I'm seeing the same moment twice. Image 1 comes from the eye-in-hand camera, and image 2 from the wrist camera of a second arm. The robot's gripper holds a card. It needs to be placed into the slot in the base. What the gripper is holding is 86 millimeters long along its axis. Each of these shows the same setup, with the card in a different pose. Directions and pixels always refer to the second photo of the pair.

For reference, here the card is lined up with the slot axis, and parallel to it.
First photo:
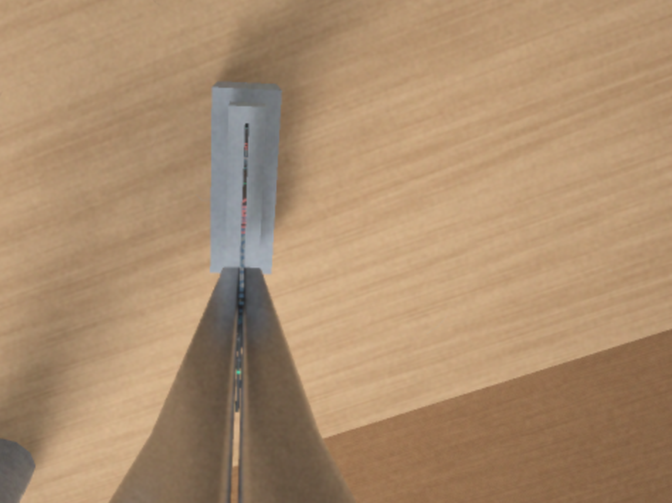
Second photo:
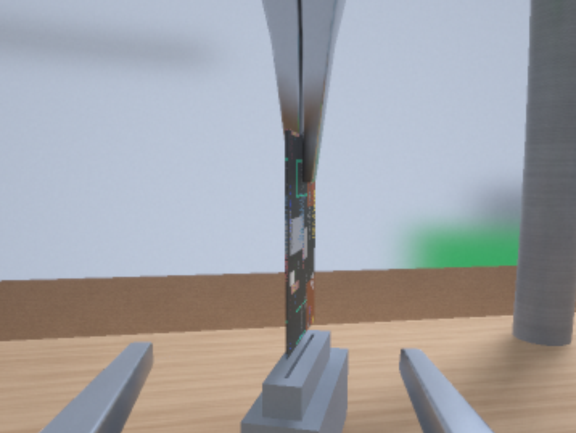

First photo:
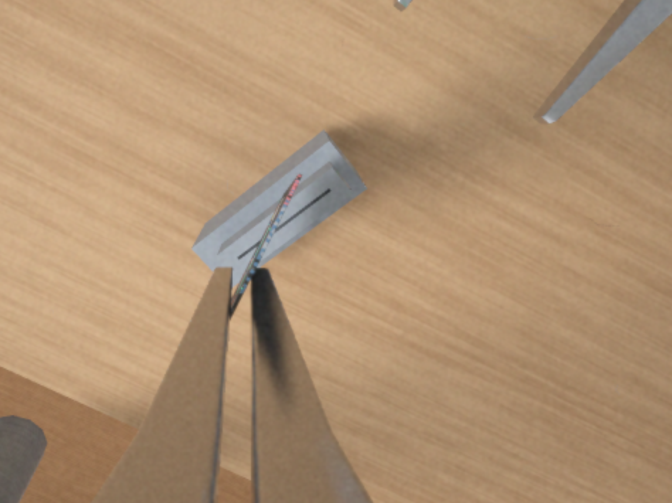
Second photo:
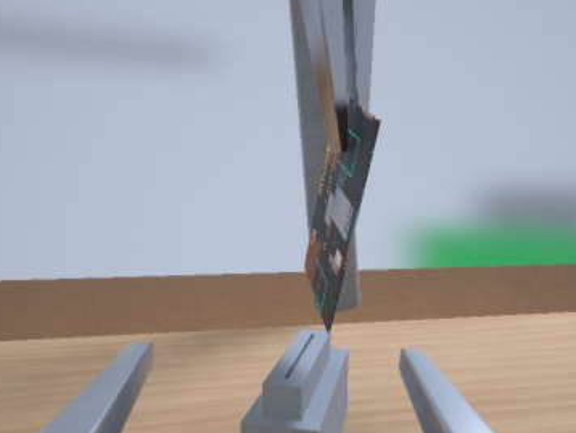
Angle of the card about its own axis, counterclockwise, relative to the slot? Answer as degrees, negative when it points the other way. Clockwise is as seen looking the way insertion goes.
+24
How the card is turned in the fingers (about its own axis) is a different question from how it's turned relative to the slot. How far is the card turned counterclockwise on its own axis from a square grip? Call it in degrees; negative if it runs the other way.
-25
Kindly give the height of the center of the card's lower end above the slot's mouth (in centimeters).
2.28

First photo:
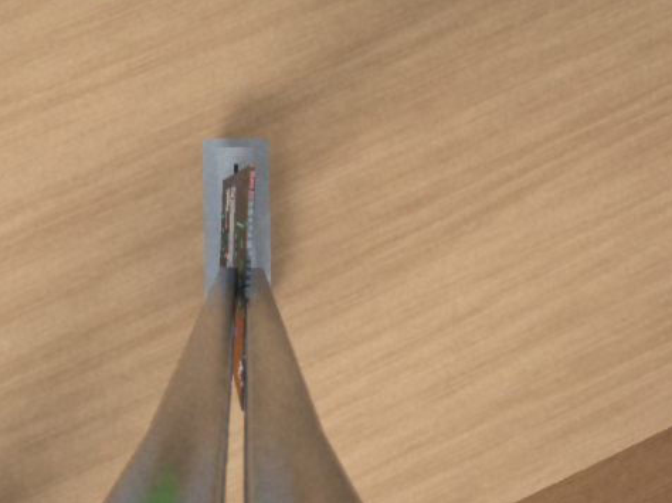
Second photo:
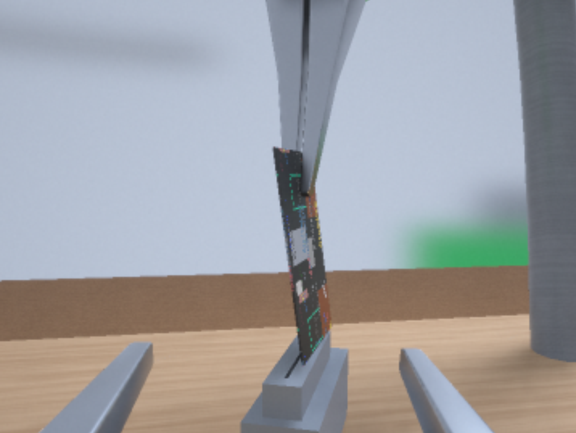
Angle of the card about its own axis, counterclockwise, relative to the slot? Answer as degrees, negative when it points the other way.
-3
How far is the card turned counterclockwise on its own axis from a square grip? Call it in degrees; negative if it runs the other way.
0
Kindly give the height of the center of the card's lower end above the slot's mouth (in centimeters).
0.23

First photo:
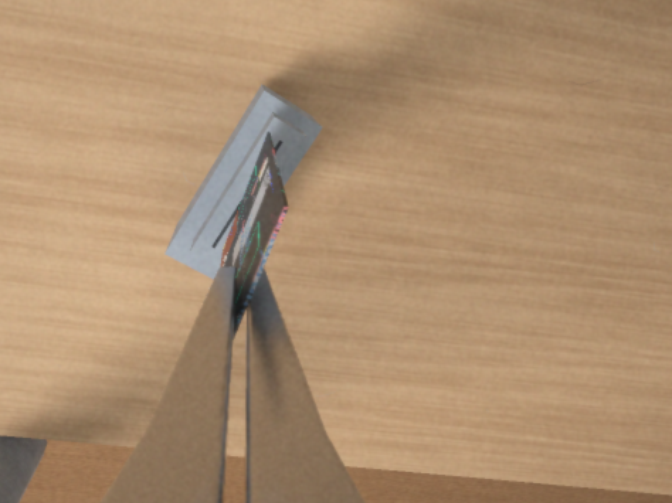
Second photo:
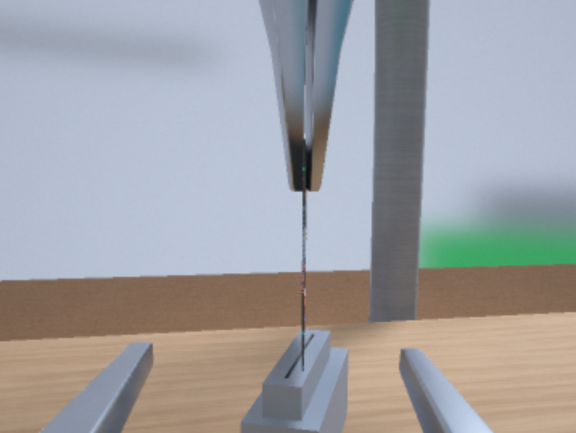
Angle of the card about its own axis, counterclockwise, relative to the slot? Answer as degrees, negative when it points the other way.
+11
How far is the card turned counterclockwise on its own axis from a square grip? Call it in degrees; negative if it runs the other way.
-18
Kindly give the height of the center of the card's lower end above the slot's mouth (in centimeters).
0.37

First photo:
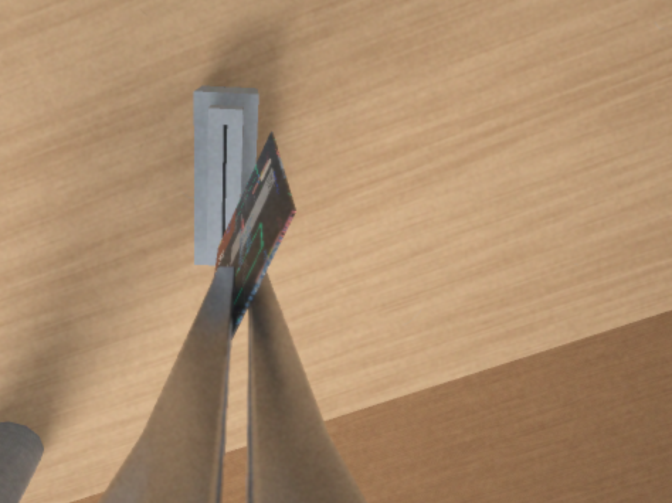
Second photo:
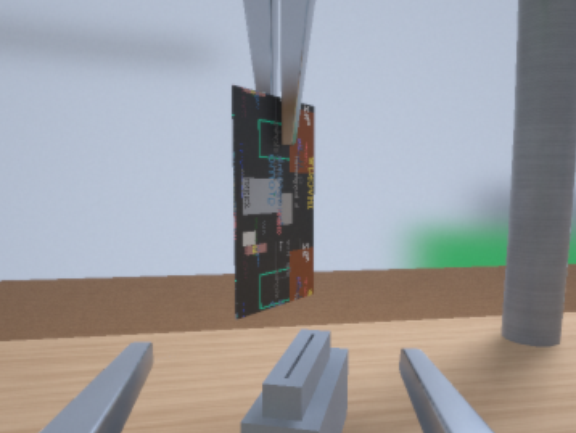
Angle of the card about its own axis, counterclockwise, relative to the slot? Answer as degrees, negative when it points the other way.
-21
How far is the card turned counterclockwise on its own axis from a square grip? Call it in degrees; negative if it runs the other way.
-21
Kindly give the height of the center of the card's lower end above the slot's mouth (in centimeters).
2.21
